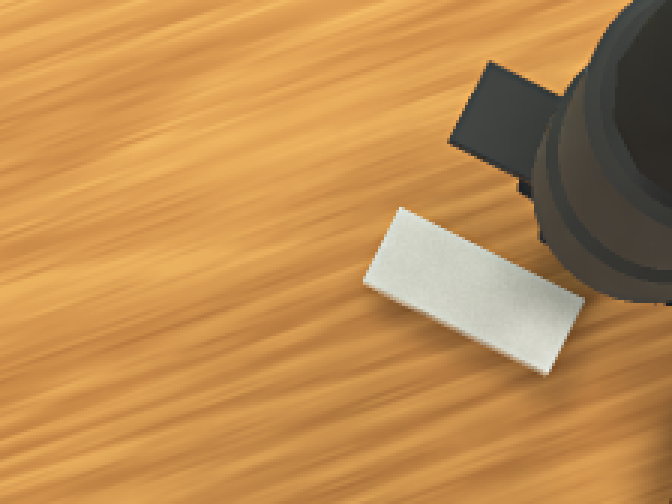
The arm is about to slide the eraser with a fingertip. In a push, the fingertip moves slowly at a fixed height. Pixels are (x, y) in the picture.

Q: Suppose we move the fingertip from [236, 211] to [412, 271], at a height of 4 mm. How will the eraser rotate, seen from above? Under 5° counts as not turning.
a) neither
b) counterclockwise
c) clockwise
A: a
